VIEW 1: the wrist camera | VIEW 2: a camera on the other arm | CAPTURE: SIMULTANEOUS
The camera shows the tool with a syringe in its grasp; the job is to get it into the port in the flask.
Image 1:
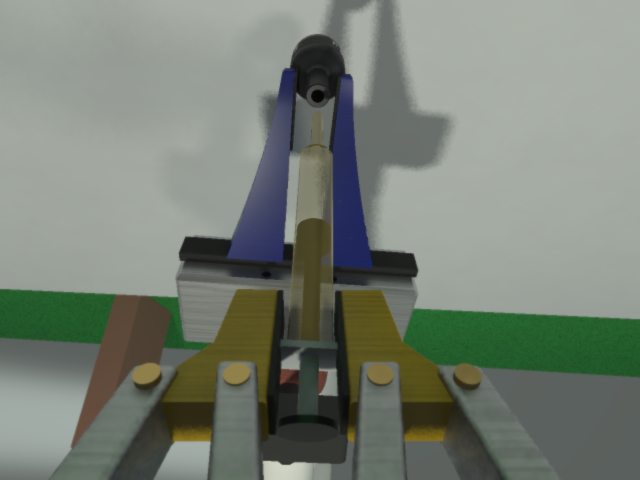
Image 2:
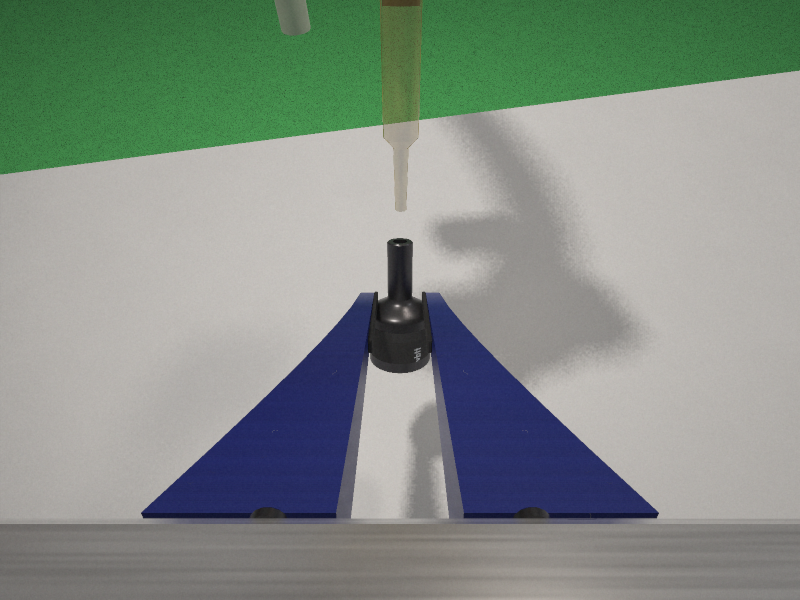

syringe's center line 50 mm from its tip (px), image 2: [401, 19]
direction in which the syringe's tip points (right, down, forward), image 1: [0.02, -0.77, 0.64]
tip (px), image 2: [400, 209]
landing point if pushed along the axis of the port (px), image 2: [400, 243]
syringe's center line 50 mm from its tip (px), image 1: [314, 222]
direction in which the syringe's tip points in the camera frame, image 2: [0.00, 0.79, 0.61]
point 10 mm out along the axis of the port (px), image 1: [317, 105]
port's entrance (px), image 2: [399, 241]

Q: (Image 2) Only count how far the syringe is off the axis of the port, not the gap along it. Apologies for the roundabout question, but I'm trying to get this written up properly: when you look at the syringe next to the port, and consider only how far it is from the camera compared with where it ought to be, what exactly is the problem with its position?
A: It's too close to the camera

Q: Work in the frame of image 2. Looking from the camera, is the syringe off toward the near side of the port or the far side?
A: Near side
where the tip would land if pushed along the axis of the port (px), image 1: [317, 104]

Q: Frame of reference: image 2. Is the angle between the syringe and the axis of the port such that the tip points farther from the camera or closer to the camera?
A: farther
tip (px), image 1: [317, 115]
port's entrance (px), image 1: [317, 96]

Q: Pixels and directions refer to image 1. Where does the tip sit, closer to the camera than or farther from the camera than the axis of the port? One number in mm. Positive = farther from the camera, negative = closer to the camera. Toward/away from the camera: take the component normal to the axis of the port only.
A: +3.0

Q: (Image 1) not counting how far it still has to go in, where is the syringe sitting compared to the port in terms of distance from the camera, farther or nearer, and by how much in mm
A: farther, 3.0 mm
